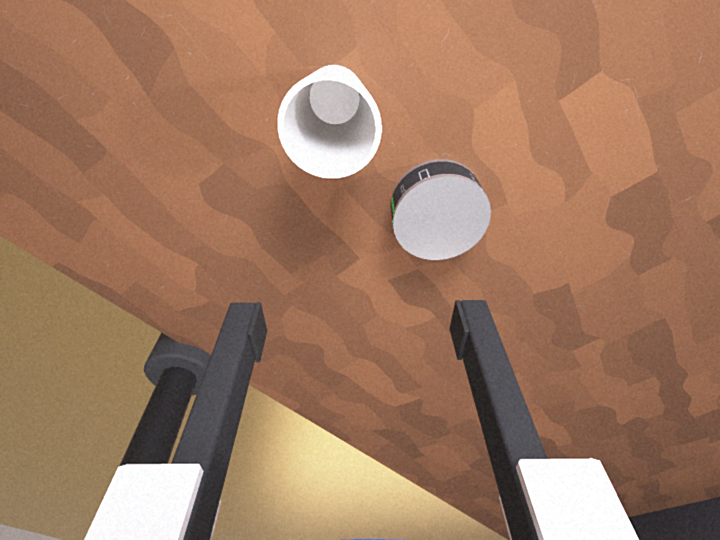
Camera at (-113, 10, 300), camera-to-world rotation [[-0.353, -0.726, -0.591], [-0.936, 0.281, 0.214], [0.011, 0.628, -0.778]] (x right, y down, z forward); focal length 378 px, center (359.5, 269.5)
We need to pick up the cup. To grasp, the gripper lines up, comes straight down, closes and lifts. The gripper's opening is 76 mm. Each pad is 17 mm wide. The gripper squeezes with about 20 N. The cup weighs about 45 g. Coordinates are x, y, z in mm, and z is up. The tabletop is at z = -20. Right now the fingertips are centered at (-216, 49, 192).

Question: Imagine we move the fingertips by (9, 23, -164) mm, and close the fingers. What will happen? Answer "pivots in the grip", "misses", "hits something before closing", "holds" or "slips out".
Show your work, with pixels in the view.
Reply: Open fingertips: (272, 156) and (375, 155)
Their height above the table: 48 mm
Way in: clear.
The fingers overlap it by 28 mm from their tips.
They meet a corner or a slope.
That's too steep for friction to hold.
Answer: slips out

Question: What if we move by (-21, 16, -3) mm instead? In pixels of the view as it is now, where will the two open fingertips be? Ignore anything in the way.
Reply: (256, 351) and (424, 349)

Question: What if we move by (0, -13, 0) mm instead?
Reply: (293, 308) and (483, 306)
